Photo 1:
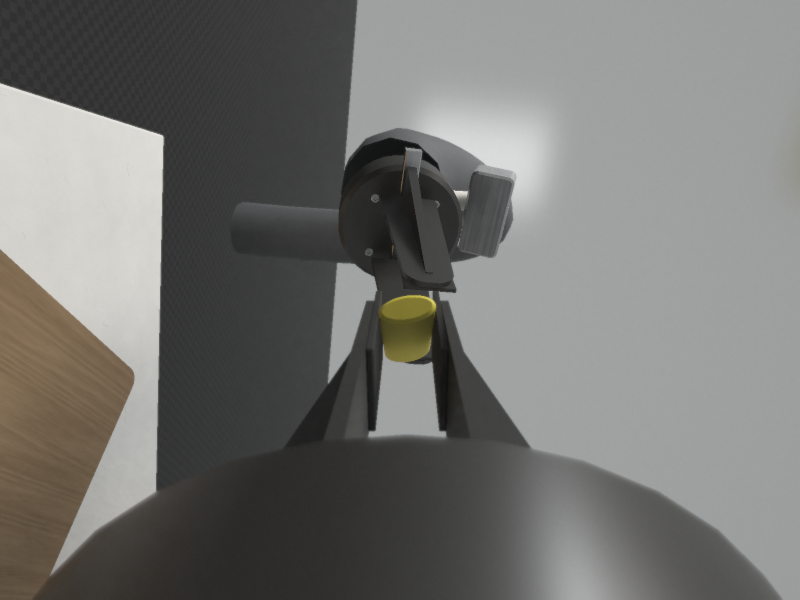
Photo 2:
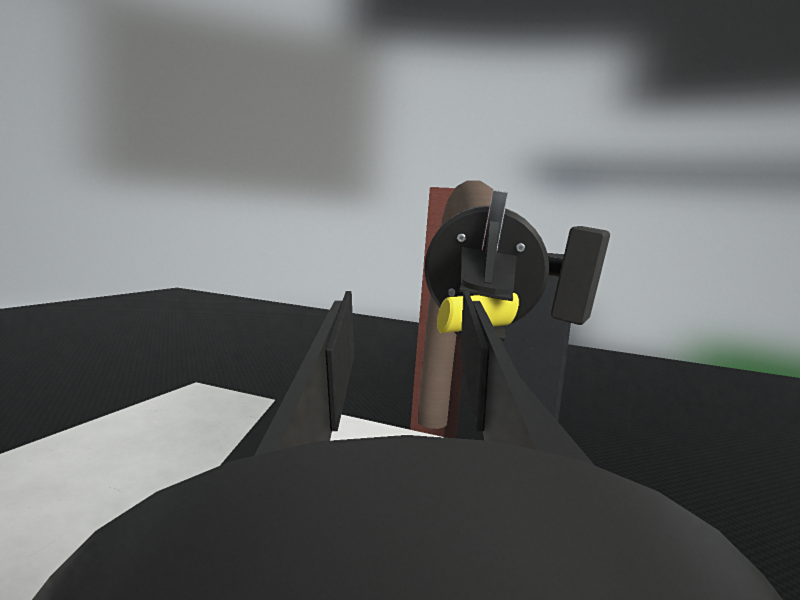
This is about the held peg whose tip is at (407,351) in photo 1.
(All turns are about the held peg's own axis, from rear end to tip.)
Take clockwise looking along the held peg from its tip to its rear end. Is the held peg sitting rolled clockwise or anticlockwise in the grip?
clockwise
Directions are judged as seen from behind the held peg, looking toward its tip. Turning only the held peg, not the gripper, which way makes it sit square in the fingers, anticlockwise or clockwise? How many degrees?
clockwise, 10 degrees
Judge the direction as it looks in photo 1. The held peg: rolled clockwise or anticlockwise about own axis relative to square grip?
anticlockwise
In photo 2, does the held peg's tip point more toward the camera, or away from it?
toward
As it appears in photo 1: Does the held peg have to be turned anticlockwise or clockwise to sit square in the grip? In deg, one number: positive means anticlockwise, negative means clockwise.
-10
